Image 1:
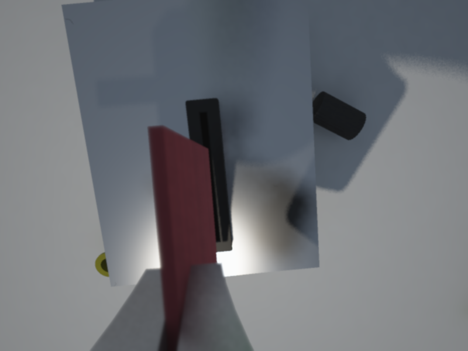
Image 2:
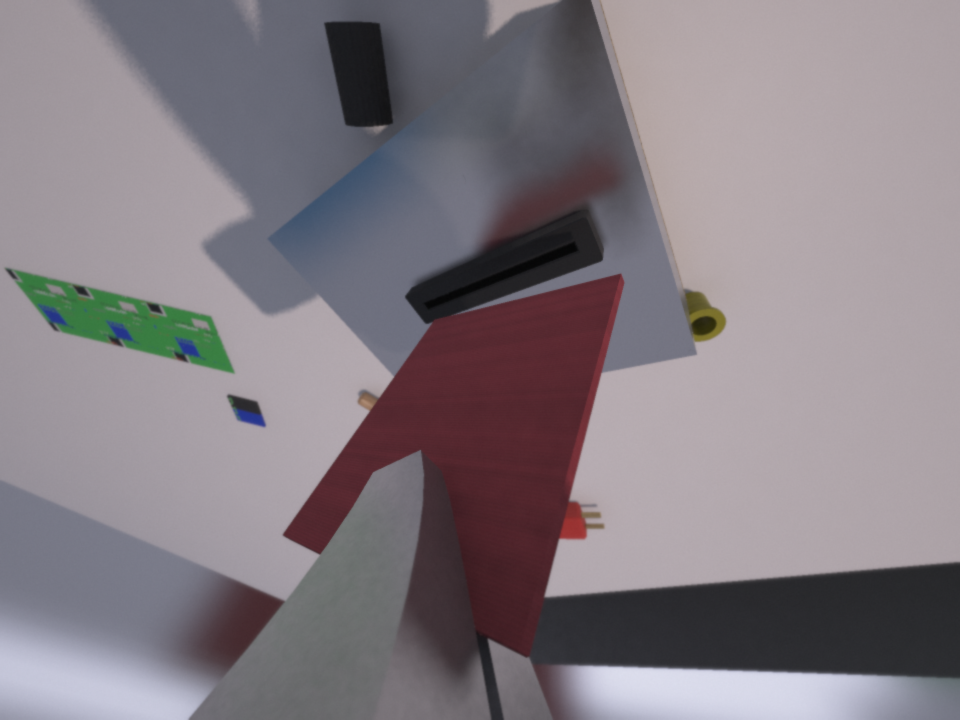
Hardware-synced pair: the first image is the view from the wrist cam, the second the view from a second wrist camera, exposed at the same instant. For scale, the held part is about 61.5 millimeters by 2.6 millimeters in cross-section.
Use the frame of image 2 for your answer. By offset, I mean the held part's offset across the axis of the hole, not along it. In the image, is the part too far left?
No

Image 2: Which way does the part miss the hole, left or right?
right

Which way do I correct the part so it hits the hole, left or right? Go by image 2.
left

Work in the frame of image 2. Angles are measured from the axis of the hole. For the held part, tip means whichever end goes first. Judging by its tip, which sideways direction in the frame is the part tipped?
Right

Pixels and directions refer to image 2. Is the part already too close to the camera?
Yes

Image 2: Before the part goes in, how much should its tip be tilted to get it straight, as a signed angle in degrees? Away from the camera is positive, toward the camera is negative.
+7°

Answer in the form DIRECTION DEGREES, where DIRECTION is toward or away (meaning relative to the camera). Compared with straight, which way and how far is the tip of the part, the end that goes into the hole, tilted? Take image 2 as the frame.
toward 7
